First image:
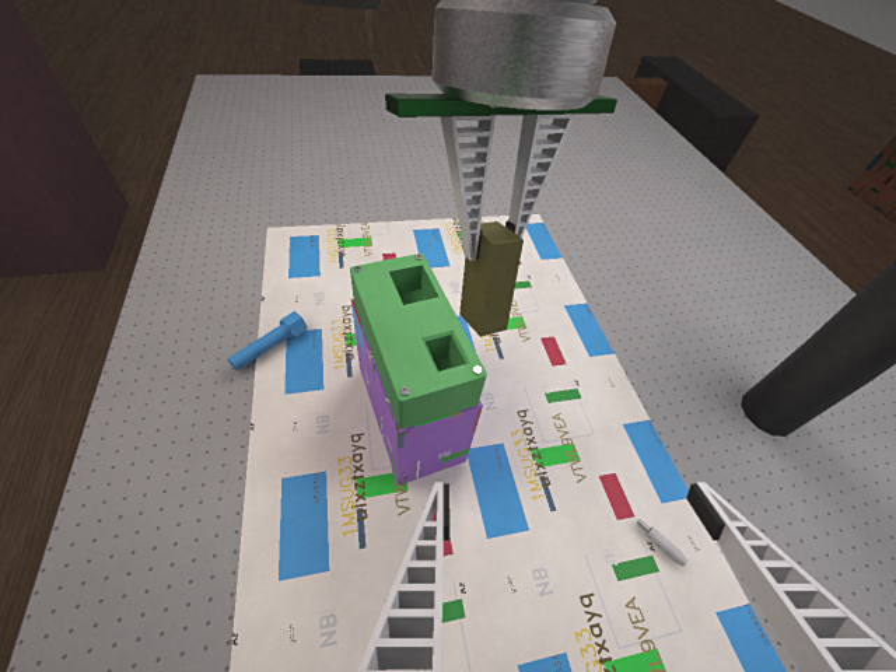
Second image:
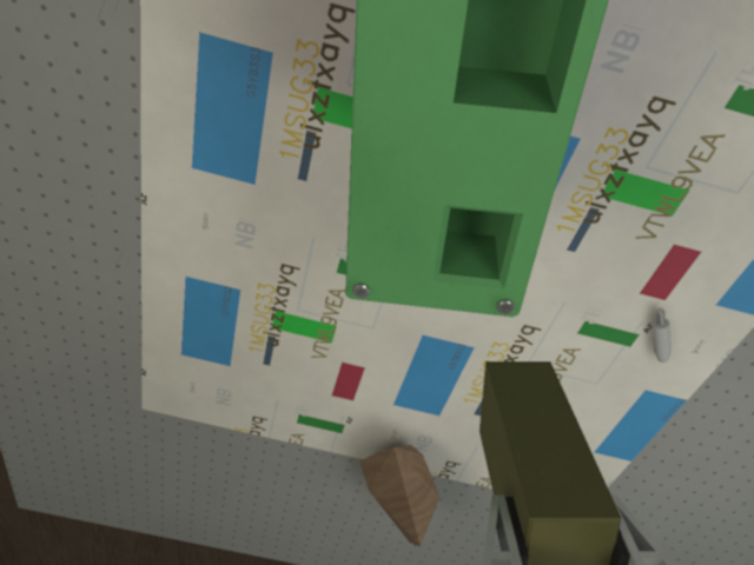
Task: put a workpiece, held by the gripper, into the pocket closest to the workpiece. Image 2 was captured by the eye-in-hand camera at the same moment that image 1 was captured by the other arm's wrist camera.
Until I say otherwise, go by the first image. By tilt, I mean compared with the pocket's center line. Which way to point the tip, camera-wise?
Away from the camera.

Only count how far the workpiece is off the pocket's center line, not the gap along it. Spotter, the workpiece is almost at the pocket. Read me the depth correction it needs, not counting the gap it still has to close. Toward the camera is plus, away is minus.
-8 mm

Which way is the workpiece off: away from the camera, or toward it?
toward

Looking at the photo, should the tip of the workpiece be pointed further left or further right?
It should be pointed further left.

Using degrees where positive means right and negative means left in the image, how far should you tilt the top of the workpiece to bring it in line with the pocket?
3°

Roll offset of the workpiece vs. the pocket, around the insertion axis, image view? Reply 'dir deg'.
ccw 4

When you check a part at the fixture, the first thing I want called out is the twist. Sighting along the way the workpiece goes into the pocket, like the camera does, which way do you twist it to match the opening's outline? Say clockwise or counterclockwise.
clockwise

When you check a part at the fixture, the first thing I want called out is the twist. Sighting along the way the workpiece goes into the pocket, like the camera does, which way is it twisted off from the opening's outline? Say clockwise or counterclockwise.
counterclockwise

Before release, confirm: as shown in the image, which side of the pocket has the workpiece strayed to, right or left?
Right

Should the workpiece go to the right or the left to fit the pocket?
It should go to the left.
